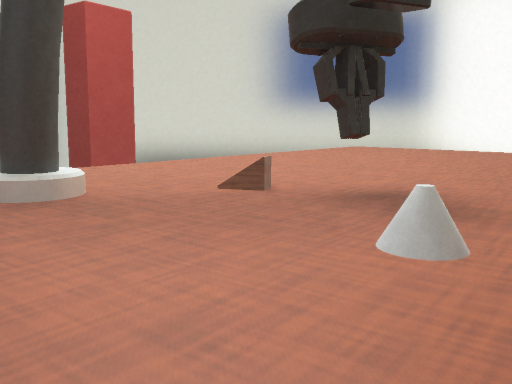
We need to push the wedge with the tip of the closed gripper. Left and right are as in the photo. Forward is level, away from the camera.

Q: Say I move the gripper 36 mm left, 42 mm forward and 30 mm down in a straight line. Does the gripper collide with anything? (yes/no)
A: no
